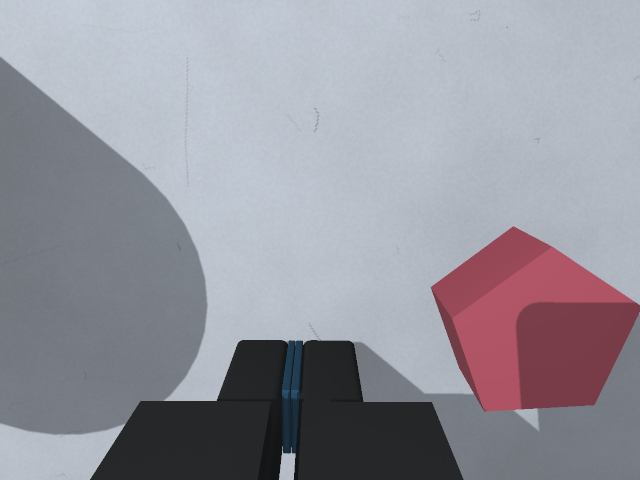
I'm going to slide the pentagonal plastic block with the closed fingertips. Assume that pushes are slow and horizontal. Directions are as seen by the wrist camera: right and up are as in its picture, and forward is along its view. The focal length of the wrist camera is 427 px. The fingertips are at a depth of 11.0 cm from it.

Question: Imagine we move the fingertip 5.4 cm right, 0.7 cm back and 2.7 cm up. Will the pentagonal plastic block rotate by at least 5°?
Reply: Yes
